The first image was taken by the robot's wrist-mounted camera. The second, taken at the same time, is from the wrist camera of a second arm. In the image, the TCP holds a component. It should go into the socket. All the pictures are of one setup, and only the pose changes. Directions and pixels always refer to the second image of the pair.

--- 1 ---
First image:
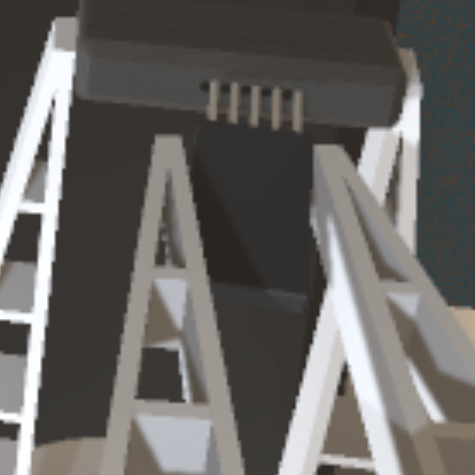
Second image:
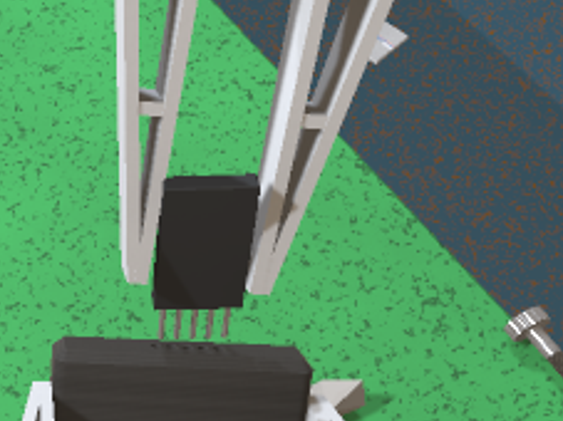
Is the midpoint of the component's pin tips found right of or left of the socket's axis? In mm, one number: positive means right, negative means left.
+0.6

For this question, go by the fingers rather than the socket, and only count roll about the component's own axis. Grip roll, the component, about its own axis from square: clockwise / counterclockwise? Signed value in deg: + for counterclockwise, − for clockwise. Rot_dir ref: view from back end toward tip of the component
+1

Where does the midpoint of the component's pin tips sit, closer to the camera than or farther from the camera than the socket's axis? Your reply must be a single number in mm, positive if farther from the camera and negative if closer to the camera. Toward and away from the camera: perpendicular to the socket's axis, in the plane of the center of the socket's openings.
+1.3

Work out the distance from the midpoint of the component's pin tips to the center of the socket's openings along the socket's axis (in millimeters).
1.3

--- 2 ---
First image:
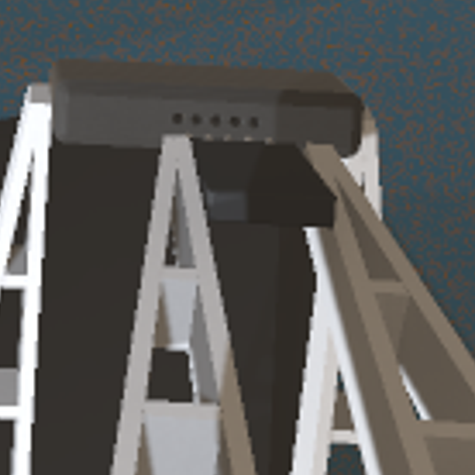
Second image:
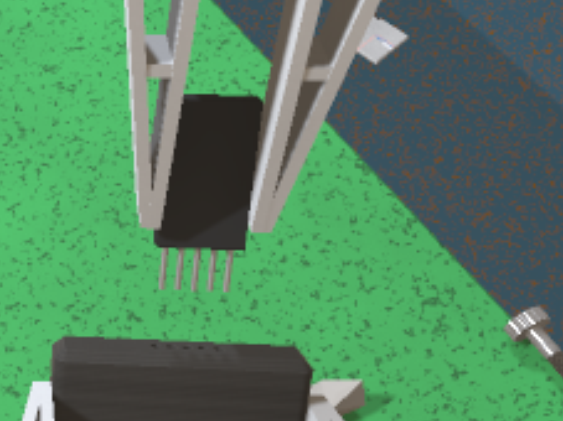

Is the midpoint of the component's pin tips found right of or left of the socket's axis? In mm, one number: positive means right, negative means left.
0.0

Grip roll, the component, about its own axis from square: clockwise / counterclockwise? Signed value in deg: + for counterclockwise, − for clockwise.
0

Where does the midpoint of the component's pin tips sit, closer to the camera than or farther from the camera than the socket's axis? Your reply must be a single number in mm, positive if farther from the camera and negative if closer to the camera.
0.0

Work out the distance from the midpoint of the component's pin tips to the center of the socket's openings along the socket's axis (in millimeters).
10.0

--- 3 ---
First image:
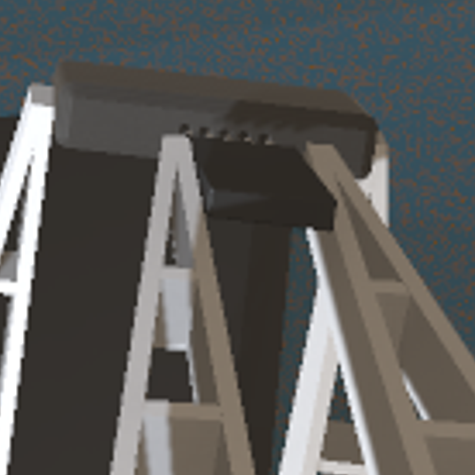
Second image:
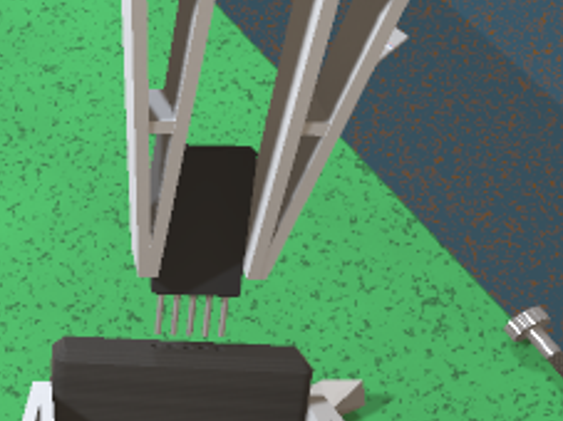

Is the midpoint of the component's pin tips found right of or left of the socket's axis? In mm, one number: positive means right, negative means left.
+0.1

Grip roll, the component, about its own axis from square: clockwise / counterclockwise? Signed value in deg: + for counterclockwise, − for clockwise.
-4

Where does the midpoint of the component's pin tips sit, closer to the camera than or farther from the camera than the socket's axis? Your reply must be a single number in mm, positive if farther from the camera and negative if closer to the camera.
0.0

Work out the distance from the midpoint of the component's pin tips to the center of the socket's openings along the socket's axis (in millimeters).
2.2

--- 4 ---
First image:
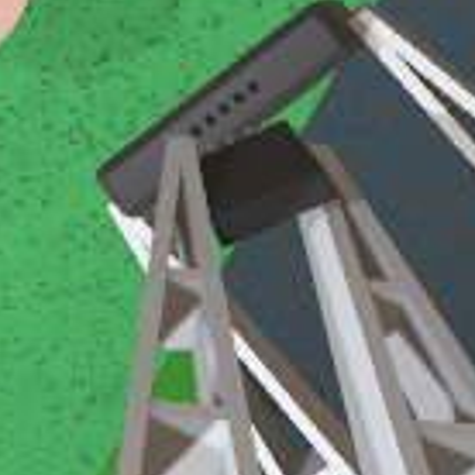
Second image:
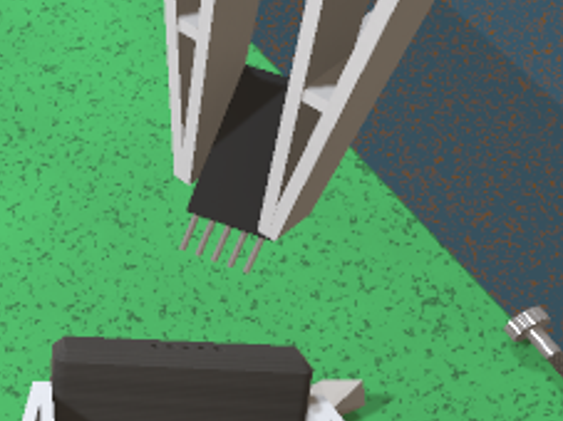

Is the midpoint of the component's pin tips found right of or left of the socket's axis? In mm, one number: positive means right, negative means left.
+2.6

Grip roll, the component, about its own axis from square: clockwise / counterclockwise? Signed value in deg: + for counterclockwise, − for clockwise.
+29

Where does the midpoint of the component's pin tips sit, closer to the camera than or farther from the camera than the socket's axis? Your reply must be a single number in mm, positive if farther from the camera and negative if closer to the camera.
-3.6

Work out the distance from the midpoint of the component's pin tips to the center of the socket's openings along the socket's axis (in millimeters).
16.5
